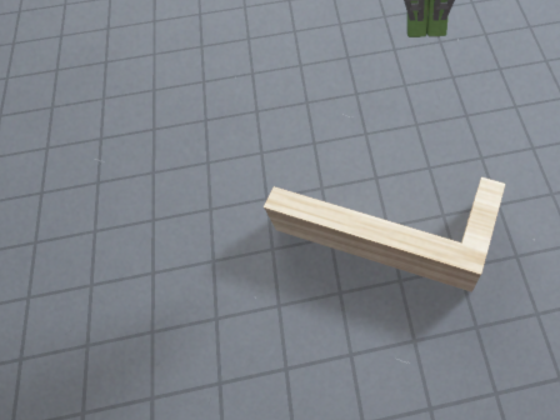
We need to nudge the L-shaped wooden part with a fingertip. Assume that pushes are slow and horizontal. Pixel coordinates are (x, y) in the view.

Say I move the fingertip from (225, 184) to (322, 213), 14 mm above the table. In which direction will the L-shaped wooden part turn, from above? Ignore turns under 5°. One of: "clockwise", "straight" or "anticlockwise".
straight
